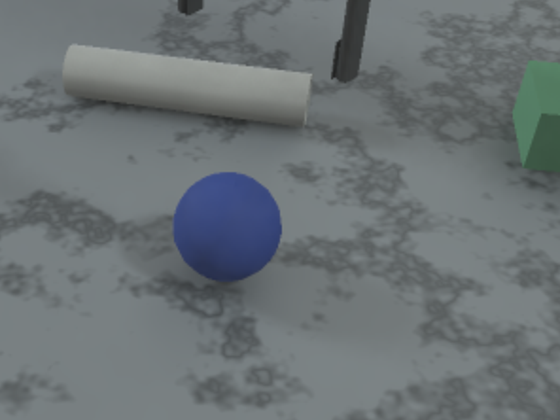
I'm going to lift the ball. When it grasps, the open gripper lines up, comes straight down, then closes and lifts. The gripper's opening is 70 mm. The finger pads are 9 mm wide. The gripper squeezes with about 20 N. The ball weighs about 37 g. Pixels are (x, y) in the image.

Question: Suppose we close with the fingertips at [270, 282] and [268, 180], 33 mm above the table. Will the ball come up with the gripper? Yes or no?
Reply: No
